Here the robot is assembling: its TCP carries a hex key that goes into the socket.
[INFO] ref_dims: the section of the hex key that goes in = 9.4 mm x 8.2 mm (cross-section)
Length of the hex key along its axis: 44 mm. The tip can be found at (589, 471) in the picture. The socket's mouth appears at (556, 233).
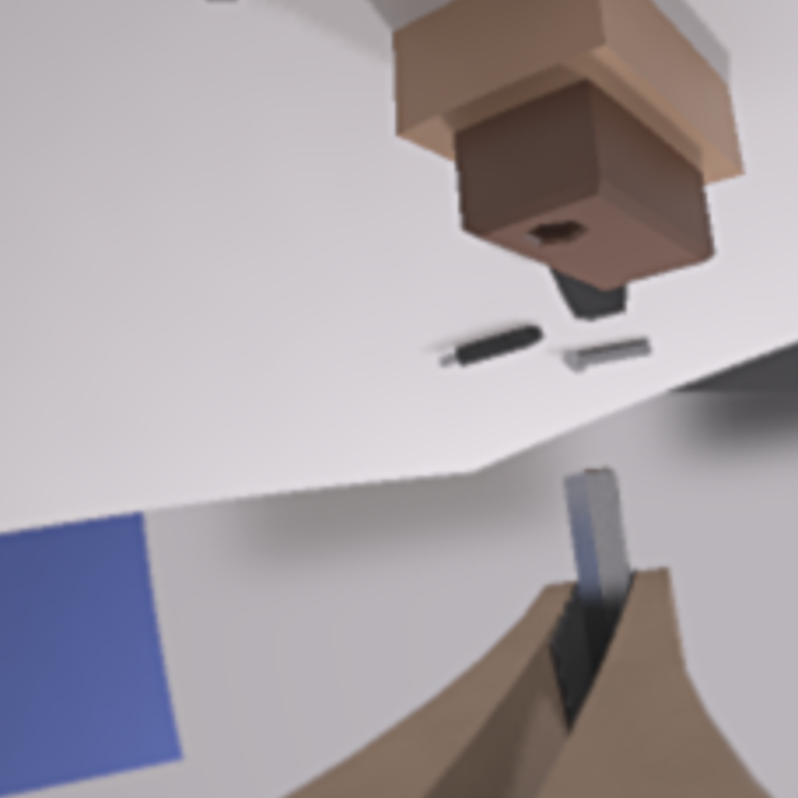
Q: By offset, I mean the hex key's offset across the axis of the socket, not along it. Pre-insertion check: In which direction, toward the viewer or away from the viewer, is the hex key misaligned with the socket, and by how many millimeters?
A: Toward the viewer, 3 mm

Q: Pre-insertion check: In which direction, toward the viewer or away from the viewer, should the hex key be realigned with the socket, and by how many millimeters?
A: Away from the viewer, 3 mm

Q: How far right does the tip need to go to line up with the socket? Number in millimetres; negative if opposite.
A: 0

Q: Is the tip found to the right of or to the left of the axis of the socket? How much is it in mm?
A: 0 mm

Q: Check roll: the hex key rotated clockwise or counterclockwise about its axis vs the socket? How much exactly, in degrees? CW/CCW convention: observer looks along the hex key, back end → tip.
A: Hard to tell from this view: somewhere between 35 degrees clockwise and 6 degrees clockwise. I'd look again from closer, or from another side.

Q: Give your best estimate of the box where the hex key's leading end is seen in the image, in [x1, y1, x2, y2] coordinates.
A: [566, 467, 611, 475]

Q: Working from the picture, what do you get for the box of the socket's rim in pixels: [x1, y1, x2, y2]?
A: [528, 223, 583, 243]

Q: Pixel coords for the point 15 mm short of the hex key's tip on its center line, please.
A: (602, 561)

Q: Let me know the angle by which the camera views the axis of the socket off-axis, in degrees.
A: 69

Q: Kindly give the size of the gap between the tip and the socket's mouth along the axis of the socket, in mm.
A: 43

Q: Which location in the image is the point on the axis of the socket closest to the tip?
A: (587, 473)

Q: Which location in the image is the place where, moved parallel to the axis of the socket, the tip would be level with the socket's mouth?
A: (557, 227)

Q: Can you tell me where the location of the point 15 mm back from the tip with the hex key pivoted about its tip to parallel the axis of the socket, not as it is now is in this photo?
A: (602, 561)
